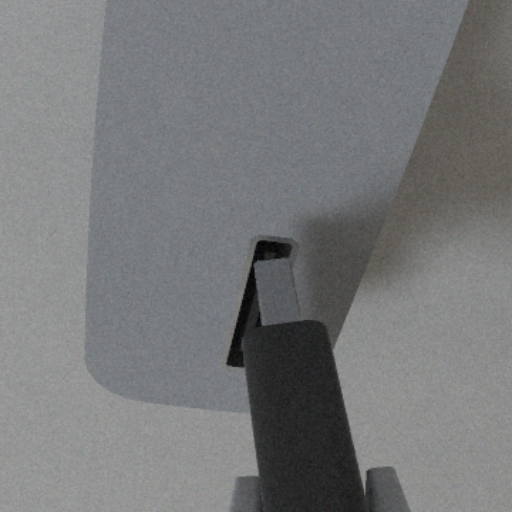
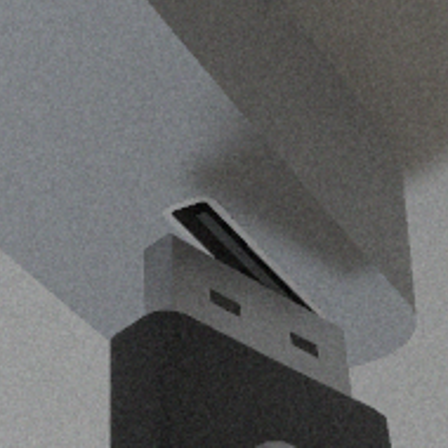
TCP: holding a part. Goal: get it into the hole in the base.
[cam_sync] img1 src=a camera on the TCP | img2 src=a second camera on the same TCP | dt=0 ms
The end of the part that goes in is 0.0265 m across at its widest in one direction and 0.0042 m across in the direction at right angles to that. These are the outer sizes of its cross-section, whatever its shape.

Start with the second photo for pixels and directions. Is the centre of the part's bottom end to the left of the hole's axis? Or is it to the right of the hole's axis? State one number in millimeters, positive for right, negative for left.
0

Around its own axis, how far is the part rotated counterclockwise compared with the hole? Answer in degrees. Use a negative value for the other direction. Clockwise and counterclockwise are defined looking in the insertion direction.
+15.0

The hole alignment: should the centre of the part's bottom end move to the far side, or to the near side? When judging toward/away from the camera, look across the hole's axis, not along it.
Far side

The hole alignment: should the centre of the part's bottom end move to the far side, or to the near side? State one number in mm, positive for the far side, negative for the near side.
+5

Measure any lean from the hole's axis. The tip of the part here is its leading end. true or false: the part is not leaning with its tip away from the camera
false

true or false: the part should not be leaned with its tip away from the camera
true

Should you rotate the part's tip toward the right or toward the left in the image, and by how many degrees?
Toward the right, 4.2°

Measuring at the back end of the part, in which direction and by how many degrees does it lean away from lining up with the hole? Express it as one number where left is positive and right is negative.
-4.2°

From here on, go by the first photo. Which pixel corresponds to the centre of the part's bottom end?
(279, 329)

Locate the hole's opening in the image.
(256, 310)

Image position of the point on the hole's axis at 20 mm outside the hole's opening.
(258, 437)

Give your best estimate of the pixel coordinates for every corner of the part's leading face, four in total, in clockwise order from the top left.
(253, 260), (290, 255), (300, 385), (270, 389)

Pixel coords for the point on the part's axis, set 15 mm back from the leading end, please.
(295, 429)

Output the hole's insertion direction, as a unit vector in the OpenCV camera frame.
[-0.07, -0.59, 0.80]

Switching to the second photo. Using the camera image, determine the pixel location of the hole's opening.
(249, 268)

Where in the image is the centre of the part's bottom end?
(247, 291)

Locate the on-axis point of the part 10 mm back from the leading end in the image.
(254, 368)

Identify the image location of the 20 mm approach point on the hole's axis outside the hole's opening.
(248, 423)

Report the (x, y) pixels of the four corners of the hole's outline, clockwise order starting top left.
(168, 211), (205, 199), (321, 318), (288, 328)

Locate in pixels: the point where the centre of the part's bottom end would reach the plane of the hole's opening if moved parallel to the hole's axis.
(247, 244)

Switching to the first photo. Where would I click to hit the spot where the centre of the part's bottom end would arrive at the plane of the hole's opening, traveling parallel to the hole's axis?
(277, 292)
